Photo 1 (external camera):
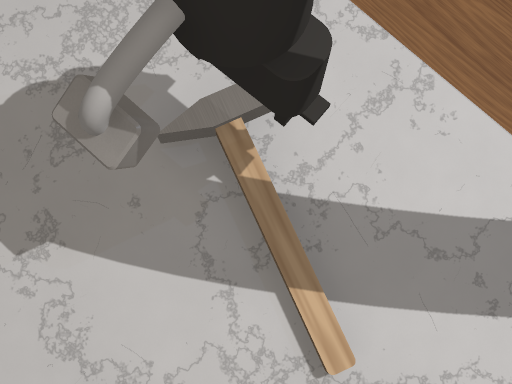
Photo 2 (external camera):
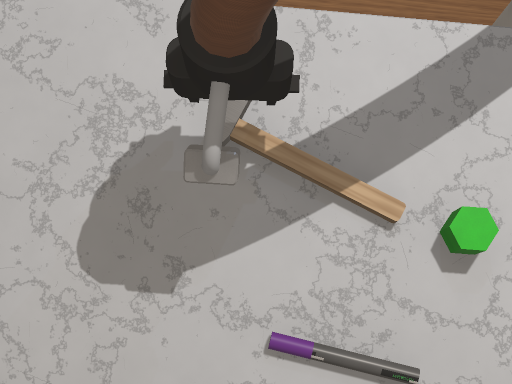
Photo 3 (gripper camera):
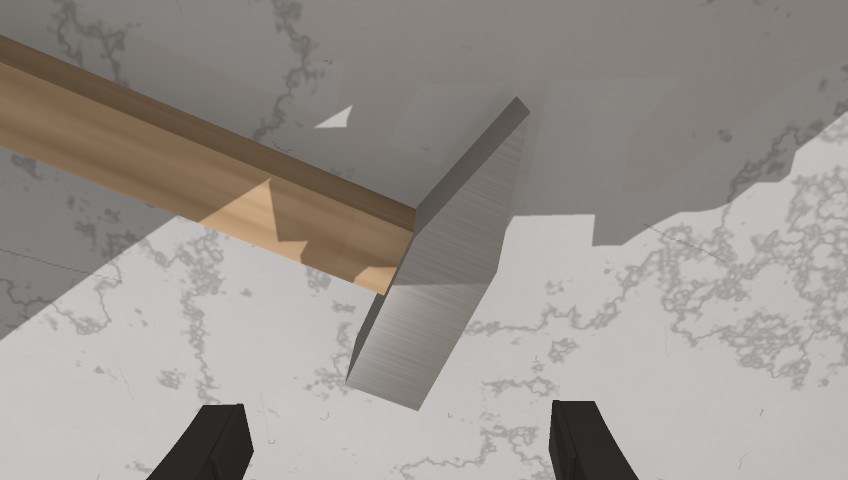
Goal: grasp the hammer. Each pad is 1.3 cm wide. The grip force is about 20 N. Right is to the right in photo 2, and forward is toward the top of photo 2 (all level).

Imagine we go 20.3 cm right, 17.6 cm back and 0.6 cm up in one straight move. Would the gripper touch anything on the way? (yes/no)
no
